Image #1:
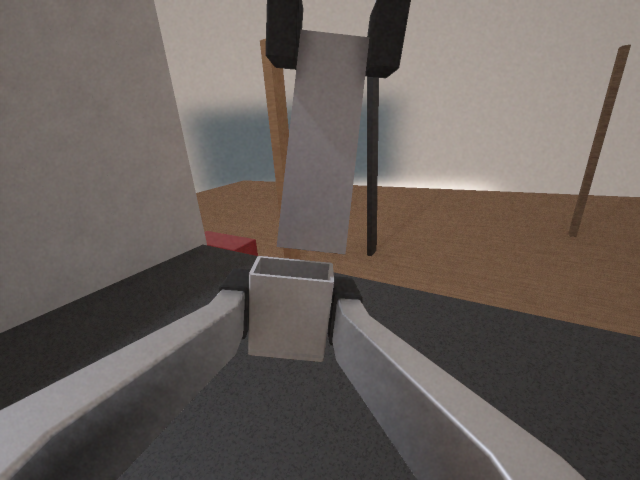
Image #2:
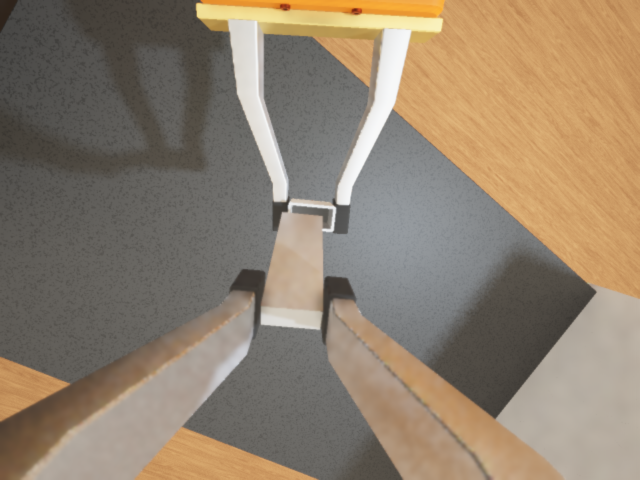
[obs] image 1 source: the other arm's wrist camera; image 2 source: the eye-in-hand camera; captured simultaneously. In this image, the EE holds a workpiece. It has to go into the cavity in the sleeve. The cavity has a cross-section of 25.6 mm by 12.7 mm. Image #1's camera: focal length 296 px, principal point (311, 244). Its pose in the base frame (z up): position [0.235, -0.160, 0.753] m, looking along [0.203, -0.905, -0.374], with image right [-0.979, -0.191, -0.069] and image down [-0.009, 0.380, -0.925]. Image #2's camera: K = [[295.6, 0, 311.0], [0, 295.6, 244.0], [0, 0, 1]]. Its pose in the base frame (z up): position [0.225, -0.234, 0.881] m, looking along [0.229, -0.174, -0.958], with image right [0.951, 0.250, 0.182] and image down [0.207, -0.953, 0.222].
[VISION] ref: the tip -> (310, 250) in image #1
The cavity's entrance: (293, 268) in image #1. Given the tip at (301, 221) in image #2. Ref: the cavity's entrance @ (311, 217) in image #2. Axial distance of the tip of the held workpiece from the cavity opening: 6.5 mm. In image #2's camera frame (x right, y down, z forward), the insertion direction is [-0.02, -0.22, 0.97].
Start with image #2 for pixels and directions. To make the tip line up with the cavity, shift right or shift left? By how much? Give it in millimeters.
Right, 5.7 mm
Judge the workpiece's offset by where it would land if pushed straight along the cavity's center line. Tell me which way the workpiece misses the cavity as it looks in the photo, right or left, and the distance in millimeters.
Left, 5.7 millimeters
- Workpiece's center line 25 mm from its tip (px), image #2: (299, 246)
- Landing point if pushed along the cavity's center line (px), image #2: (301, 220)
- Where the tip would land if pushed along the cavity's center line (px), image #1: (309, 267)
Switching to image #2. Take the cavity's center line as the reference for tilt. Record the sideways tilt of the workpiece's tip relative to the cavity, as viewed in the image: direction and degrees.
Right, 3°
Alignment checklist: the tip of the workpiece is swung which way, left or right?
right
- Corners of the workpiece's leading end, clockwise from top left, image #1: (276, 246), (279, 246), (342, 253), (345, 254)
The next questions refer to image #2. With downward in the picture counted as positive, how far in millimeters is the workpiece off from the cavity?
+1.7 mm
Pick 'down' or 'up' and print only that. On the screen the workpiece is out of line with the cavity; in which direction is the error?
down
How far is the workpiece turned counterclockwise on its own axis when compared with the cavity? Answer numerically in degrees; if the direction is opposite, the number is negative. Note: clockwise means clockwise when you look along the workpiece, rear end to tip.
0
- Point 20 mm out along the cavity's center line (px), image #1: (297, 213)
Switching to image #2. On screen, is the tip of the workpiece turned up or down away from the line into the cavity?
up
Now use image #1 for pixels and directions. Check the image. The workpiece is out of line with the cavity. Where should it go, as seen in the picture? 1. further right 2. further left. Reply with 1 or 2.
2
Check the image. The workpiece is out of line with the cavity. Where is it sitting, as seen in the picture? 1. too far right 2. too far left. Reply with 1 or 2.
1
